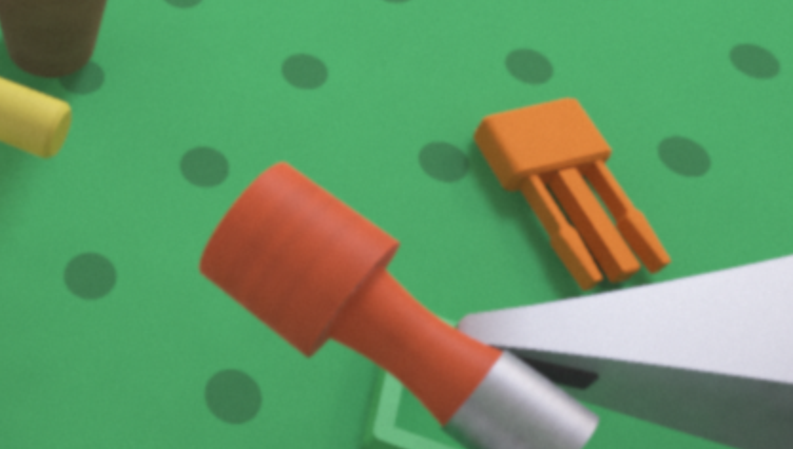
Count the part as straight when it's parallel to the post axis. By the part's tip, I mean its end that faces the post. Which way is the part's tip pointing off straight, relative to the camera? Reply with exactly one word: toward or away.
away
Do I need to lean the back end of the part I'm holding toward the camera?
No.
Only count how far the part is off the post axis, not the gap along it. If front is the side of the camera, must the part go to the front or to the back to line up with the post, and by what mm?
To the front, 3 mm.
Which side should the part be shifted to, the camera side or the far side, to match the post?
The camera side, 3 mm.
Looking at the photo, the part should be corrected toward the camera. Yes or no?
Yes
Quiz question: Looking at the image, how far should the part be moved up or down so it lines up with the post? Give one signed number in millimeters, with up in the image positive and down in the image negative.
+2 mm
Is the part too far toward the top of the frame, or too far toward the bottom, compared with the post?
Too far toward the bottom
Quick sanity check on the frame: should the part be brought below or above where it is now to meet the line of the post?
Above
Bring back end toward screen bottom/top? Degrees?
Toward screen top, 15°
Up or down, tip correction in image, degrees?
Down 15°
